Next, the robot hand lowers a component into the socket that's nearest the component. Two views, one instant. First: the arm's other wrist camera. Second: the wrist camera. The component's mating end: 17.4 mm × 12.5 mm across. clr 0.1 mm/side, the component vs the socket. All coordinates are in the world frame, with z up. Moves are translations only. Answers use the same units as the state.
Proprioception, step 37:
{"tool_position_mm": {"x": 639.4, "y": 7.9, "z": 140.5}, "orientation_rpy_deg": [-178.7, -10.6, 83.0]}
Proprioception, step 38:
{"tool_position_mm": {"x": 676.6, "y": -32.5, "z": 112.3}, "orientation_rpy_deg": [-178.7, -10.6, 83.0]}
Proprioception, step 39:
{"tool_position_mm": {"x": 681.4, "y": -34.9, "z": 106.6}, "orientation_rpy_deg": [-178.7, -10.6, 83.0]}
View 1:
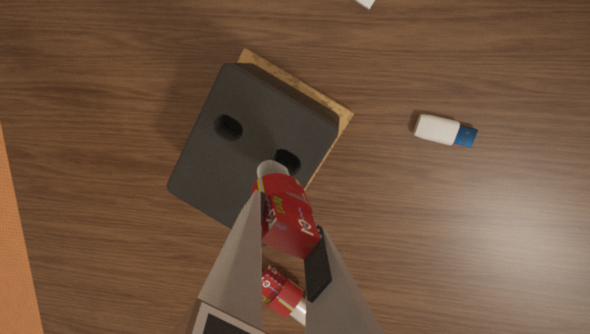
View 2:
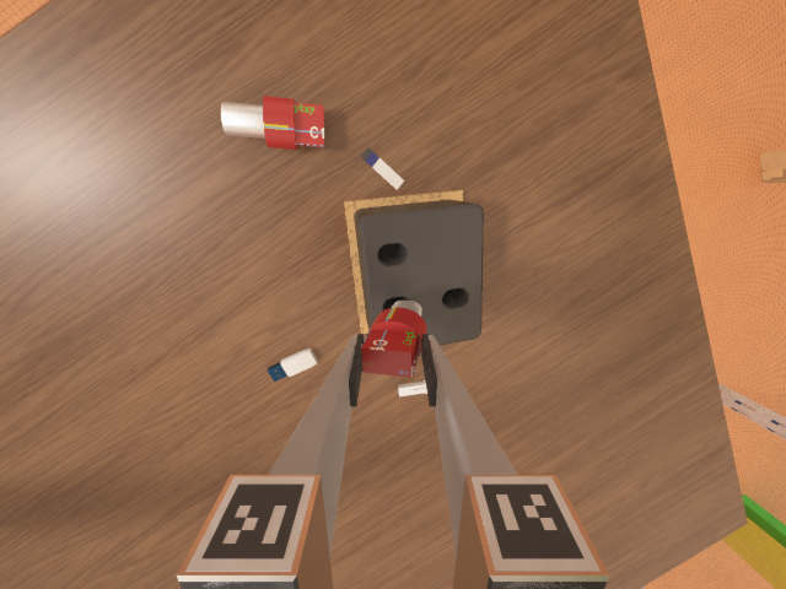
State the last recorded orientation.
[-178.7, -10.6, 83.0]

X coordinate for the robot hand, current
681.4 mm

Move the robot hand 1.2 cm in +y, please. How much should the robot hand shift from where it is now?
{"x": 0.0, "y": 12.0, "z": 0.0}

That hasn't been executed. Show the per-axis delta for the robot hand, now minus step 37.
{"x": 42.0, "y": -42.8, "z": -33.9}
